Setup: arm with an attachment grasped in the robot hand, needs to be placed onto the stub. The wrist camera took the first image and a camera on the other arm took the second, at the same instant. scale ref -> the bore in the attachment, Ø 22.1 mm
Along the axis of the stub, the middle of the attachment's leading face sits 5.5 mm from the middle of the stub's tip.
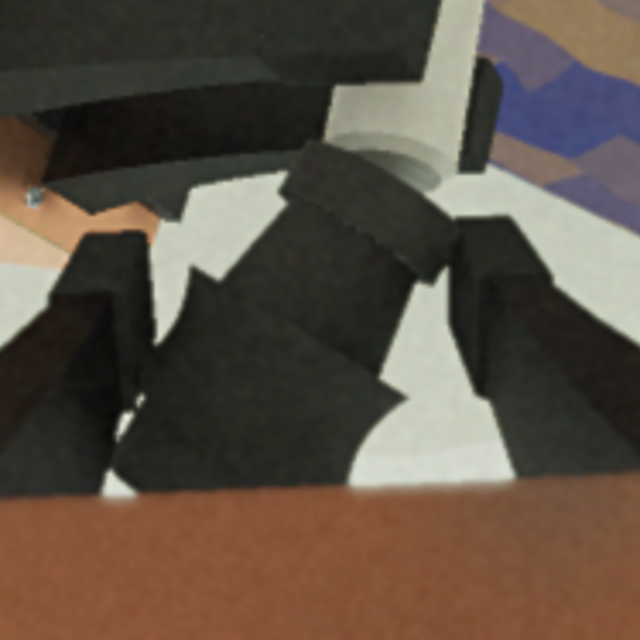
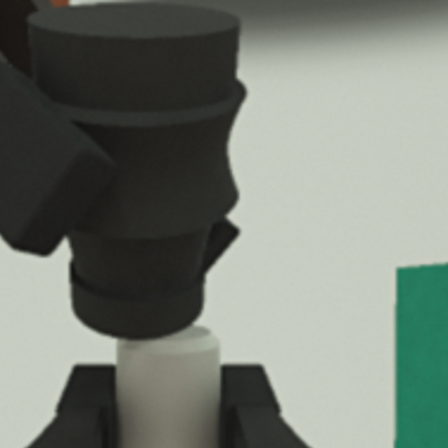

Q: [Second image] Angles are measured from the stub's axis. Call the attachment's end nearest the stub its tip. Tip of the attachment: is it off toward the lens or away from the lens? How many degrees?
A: Away from the lens, 23°
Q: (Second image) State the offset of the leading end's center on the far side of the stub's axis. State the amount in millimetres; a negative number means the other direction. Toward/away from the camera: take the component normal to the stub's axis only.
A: 3.5
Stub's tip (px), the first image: (386,173)
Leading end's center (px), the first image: (384,188)
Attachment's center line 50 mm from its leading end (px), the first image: (210,477)
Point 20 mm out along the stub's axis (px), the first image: (364,292)
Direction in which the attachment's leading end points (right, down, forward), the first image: [0.52, -0.85, 0.10]
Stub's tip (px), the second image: (168,331)
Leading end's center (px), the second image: (138,302)
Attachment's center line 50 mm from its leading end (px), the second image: (135,47)
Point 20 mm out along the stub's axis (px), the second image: (168,232)
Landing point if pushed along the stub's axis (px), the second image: (138,328)
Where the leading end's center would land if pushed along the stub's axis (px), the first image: (391,156)
